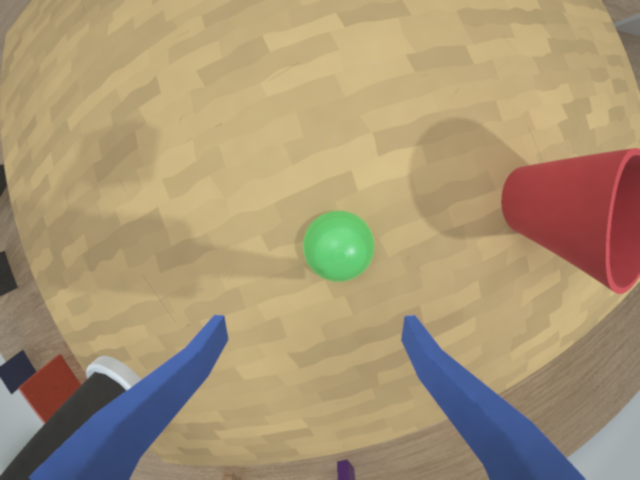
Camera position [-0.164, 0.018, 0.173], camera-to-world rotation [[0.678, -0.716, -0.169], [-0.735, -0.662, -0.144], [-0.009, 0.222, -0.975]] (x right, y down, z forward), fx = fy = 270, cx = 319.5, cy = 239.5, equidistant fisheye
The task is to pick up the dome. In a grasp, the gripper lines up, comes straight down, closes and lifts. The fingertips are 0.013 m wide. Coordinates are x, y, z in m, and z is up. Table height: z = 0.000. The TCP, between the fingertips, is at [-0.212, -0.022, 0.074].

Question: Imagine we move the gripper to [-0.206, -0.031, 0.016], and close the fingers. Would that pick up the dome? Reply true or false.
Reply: false

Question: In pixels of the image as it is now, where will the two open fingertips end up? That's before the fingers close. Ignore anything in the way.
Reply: [272, 284] and [394, 283]

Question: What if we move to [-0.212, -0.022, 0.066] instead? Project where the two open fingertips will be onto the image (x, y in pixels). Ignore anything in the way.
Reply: [231, 319] and [398, 320]

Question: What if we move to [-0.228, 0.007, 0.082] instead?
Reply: [155, 314] and [332, 324]

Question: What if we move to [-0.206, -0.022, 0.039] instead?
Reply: [252, 289] and [393, 288]
